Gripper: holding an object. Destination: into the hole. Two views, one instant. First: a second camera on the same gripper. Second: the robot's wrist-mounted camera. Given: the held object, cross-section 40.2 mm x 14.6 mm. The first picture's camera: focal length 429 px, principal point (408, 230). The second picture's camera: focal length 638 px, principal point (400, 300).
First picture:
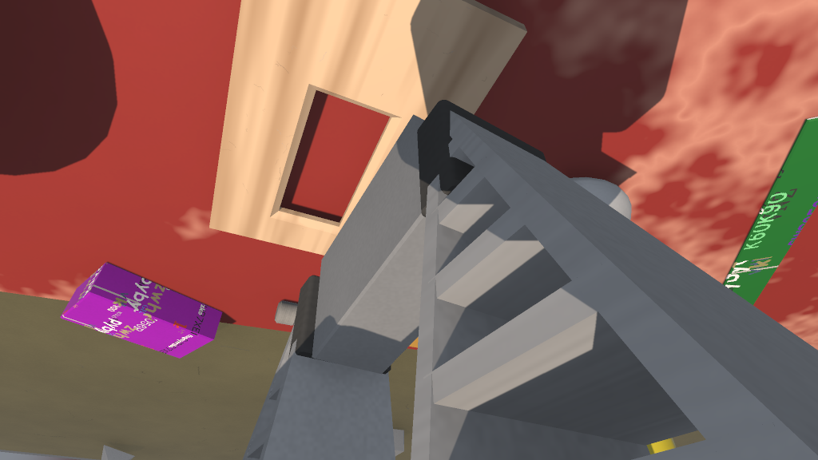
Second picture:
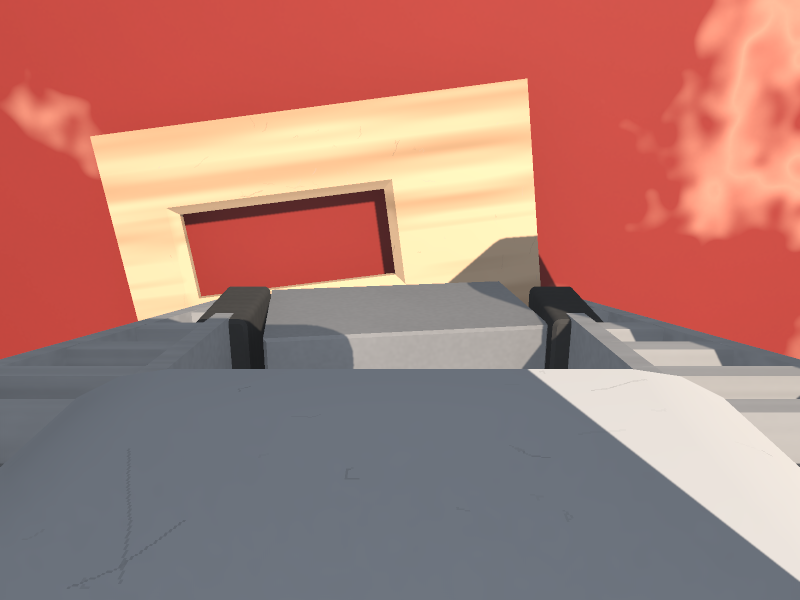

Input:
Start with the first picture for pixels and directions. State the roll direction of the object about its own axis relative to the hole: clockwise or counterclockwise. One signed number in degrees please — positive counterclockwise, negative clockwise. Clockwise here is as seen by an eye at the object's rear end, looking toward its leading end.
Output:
-7
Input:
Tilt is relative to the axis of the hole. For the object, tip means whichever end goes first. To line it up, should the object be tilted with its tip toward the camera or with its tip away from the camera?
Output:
Tilt it 8° with its tip toward the camera.
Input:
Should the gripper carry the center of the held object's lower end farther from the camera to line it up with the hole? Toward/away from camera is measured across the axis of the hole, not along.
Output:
Yes
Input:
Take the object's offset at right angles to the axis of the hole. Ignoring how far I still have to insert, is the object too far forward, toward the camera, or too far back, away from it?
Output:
It's too far forward.
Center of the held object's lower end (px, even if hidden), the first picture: (393, 207)
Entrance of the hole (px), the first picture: (328, 173)
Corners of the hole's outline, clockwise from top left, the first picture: (315, 93), (391, 121), (338, 230), (277, 215)
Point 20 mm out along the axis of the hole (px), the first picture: (320, 227)
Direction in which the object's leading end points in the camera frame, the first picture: [-0.08, -0.66, 0.75]
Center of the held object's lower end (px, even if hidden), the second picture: (388, 323)
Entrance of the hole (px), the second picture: (287, 246)
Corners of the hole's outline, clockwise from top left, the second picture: (177, 216), (383, 189), (395, 276), (196, 300)
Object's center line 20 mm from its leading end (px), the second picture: (404, 365)
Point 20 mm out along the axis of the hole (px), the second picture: (269, 269)
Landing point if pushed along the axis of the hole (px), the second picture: (390, 281)
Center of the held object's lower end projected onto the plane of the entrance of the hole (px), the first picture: (393, 126)
